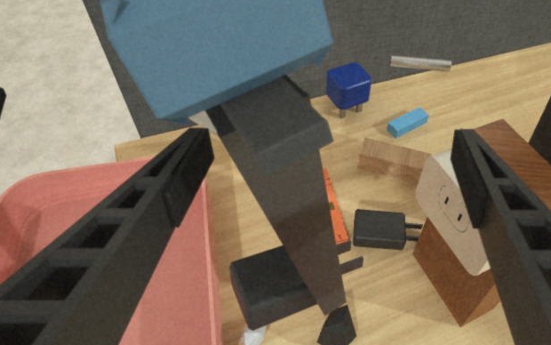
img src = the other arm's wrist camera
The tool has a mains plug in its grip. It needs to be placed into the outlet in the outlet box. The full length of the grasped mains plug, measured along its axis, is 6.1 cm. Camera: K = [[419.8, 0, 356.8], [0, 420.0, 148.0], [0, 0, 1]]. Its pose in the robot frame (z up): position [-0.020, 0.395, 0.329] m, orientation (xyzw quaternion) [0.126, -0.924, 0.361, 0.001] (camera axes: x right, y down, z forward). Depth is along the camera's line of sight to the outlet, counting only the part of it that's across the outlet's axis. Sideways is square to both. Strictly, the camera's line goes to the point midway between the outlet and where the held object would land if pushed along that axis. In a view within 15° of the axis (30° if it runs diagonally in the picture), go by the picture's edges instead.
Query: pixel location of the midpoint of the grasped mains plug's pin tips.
[356, 253]

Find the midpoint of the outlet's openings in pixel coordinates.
[453, 208]

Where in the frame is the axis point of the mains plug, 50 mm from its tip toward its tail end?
[263, 287]

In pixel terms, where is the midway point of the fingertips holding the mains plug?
[316, 276]

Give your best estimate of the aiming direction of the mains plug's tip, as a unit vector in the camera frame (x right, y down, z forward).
[0.87, -0.20, 0.45]

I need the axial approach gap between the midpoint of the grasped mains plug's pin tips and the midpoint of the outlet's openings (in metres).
0.0636 m

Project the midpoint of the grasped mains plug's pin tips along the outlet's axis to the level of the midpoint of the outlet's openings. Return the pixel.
[454, 210]

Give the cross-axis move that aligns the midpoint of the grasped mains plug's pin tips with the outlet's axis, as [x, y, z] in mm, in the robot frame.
[0.7, -0.8, -0.1]

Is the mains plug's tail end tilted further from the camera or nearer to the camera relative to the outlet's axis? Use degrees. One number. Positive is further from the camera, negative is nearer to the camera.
-6

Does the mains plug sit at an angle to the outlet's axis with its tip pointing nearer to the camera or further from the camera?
further

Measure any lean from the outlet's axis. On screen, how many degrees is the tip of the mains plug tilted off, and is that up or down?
3°, down

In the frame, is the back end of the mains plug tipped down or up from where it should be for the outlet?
up

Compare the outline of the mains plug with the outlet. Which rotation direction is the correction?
Clockwise

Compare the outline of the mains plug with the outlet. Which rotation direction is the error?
Counterclockwise

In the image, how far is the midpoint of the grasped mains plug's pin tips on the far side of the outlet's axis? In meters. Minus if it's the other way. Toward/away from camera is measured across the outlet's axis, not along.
-0.0006

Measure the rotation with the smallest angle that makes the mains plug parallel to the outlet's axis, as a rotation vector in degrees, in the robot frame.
[-5, 5, 0]

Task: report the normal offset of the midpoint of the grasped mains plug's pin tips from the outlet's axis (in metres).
0.0011 m
